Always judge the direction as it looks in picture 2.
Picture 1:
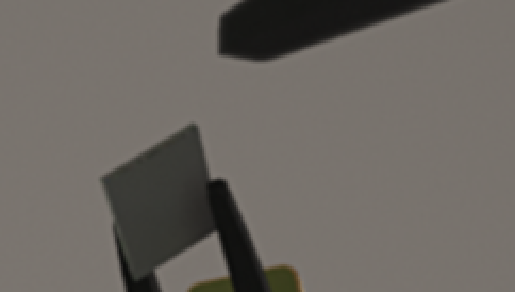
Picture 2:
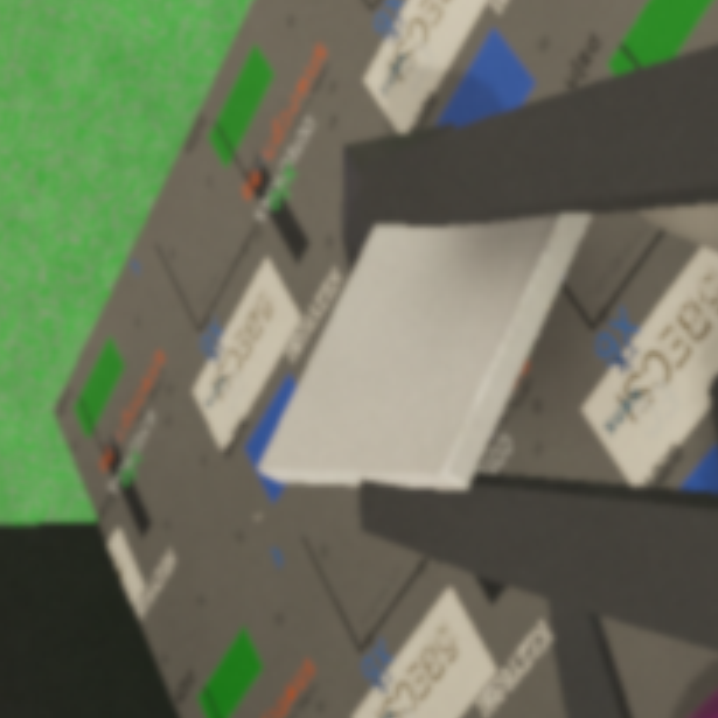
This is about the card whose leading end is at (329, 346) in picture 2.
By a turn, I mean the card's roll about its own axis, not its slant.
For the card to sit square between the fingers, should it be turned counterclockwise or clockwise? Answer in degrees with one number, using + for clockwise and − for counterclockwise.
-29
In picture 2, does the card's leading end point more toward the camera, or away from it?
away
